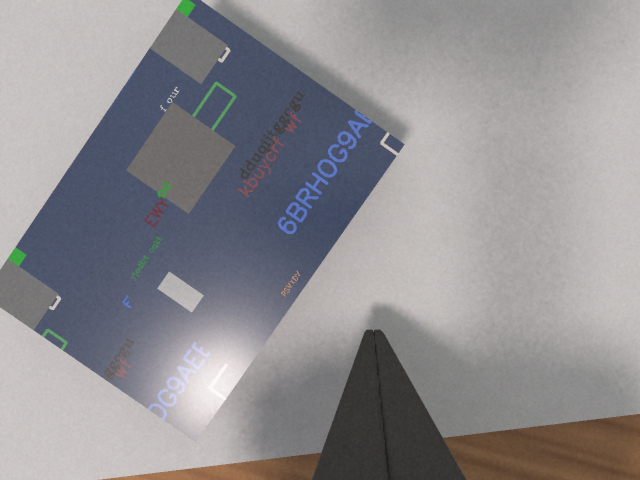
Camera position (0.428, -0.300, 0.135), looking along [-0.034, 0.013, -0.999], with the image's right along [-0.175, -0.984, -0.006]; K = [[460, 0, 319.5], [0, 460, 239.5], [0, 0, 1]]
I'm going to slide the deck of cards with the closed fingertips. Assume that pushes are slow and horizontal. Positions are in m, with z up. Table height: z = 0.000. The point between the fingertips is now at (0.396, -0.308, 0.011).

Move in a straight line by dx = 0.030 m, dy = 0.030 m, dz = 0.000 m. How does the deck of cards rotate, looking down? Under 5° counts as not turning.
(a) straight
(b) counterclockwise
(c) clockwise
a

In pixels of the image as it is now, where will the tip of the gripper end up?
(243, 246)

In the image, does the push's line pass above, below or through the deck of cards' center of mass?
Through it
